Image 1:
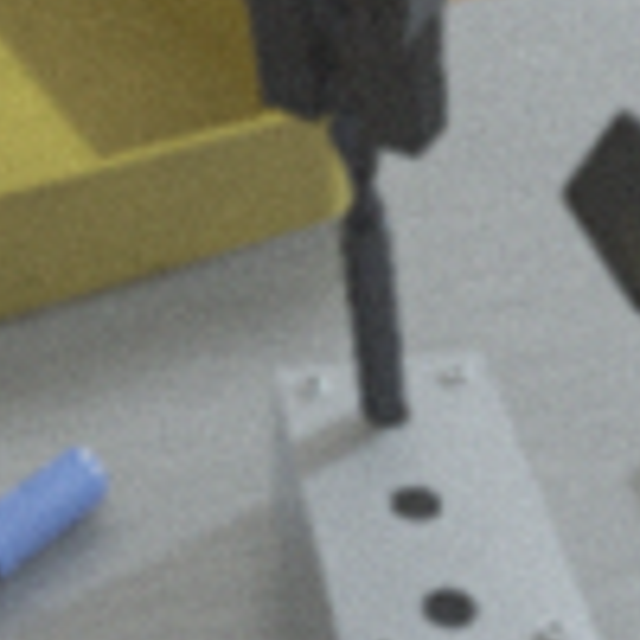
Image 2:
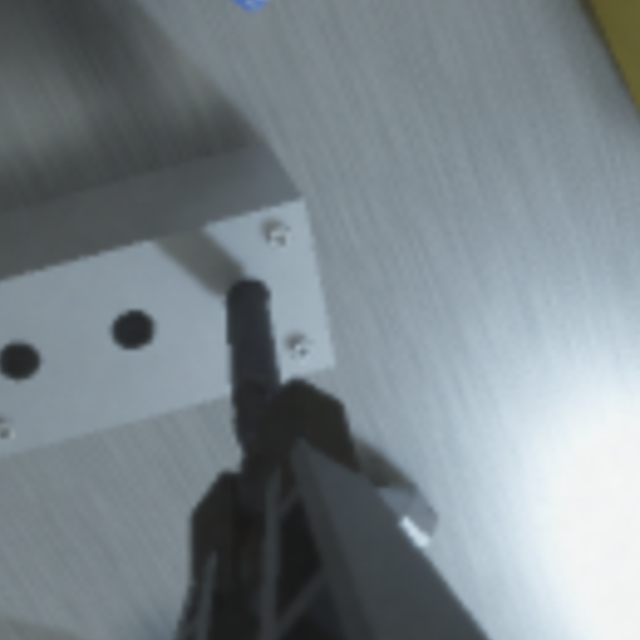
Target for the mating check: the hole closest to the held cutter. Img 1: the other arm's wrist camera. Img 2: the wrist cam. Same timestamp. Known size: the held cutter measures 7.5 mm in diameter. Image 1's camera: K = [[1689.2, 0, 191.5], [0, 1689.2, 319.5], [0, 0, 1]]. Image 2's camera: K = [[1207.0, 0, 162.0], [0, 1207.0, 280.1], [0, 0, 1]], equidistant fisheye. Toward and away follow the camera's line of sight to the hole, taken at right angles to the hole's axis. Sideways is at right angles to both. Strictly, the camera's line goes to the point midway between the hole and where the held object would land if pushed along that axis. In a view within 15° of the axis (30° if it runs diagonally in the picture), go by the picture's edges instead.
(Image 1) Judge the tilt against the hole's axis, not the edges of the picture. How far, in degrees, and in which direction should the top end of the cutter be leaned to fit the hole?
6° to the right

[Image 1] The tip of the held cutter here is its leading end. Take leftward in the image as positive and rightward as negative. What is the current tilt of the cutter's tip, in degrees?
-6°

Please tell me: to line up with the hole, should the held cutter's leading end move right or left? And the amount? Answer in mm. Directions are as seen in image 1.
right, 0.5 mm

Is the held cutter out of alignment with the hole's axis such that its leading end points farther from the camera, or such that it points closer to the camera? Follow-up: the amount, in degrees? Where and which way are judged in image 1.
farther, 10 degrees

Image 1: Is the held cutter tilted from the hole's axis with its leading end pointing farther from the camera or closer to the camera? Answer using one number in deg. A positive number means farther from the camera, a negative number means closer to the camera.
10
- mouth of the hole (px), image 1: (386, 412)
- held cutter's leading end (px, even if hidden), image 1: (383, 406)
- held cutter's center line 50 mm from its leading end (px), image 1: (357, 160)
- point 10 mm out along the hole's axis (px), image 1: (390, 361)
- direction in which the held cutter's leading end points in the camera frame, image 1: [0.15, 0.69, 0.71]
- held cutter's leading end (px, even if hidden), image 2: (246, 300)
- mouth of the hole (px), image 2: (248, 298)
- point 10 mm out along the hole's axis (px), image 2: (261, 326)
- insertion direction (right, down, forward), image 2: [-0.14, -0.44, 0.89]
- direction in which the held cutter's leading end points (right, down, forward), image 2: [0.02, -0.34, 0.94]
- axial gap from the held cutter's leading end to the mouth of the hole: 1.8 mm
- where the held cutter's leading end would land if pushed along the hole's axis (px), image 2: (244, 296)
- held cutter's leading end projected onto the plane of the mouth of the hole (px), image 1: (383, 415)

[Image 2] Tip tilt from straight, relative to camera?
10° away from the camera.

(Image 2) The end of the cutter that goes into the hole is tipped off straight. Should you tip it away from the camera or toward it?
toward
